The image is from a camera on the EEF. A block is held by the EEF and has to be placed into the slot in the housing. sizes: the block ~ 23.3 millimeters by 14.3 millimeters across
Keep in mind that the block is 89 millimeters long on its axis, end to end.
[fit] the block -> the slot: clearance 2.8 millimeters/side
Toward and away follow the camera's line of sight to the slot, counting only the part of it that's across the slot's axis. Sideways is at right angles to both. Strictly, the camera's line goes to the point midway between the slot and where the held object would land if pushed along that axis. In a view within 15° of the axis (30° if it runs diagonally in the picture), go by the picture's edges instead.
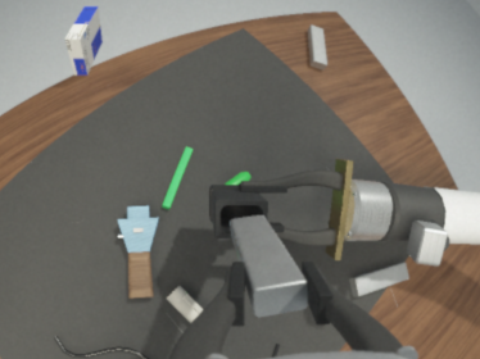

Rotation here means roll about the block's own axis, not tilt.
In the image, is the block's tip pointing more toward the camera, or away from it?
away

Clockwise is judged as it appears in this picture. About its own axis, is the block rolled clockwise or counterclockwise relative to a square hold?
counterclockwise
